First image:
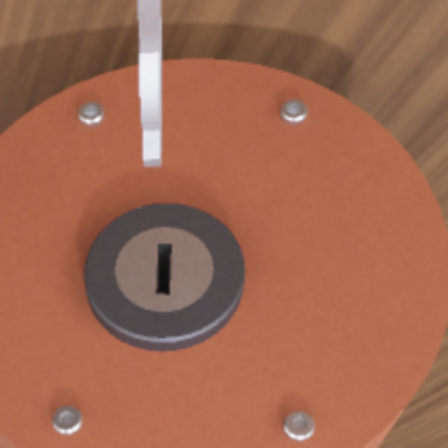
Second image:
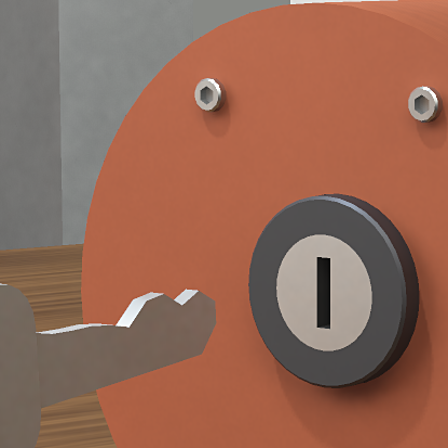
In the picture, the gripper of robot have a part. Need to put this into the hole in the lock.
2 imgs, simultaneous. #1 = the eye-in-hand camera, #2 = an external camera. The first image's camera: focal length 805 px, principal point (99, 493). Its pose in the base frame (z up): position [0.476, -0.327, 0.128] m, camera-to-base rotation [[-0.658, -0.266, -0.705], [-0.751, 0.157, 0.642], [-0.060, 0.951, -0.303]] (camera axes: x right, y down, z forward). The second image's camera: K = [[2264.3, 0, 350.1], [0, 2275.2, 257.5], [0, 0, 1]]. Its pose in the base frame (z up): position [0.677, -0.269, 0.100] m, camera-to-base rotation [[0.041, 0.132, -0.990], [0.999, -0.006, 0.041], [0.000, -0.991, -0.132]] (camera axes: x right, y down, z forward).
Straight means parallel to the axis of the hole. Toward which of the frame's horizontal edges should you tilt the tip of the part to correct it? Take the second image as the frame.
Toward the bottom edge

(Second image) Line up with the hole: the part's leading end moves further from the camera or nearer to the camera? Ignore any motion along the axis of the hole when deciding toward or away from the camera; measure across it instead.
Further

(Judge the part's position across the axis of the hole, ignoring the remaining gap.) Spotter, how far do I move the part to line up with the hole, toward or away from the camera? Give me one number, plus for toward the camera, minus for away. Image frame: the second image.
-1.5 mm

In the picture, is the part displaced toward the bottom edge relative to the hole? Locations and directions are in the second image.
No

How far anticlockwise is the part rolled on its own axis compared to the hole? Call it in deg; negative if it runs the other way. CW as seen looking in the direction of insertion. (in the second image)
0
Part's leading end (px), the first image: (153, 157)
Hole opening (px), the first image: (164, 268)
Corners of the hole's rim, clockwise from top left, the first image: (158, 243), (172, 243), (170, 294), (155, 294)
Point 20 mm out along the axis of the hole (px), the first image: (163, 179)
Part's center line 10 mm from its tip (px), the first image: (151, 89)
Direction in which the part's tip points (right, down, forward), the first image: [0.08, 0.37, 0.93]
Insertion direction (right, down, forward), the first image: [0.08, 0.31, 0.95]
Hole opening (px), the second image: (323, 292)
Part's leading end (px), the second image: (209, 311)
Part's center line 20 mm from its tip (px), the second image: (98, 346)
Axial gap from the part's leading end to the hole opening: 25.2 mm
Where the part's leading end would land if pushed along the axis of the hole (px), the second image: (331, 285)
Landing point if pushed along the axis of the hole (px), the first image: (155, 274)

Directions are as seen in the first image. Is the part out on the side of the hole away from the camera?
No
